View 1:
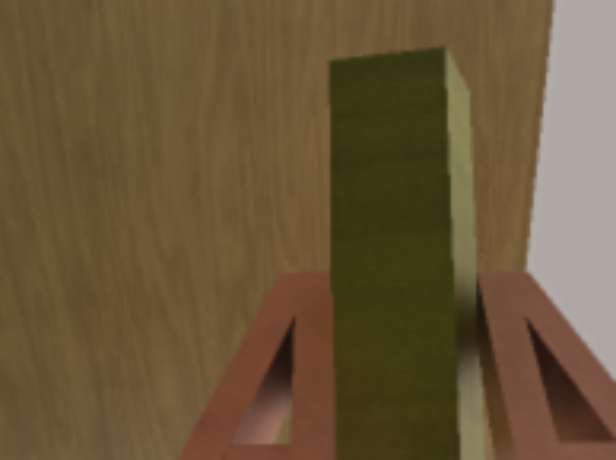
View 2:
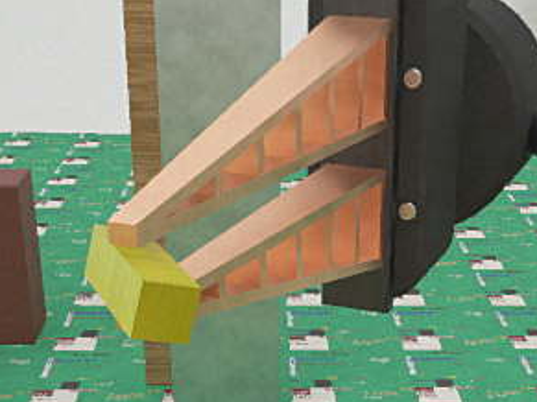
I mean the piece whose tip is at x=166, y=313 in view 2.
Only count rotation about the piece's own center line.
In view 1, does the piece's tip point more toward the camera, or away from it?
away
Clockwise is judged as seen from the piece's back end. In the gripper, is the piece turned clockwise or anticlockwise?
anticlockwise
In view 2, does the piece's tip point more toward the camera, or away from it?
toward
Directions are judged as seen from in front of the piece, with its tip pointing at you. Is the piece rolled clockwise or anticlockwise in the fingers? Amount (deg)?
clockwise, 16°
